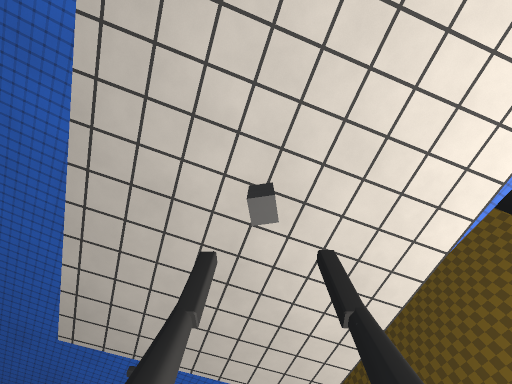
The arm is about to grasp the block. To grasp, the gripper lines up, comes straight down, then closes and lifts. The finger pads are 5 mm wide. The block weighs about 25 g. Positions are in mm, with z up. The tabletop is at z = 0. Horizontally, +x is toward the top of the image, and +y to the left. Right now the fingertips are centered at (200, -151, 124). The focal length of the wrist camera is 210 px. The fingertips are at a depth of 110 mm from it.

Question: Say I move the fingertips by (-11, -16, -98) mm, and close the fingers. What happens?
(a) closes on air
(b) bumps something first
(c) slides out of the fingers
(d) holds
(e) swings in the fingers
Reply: b

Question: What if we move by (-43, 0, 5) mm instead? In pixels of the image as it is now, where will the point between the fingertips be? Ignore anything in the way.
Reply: (265, 324)

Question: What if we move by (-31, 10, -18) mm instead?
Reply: (249, 279)
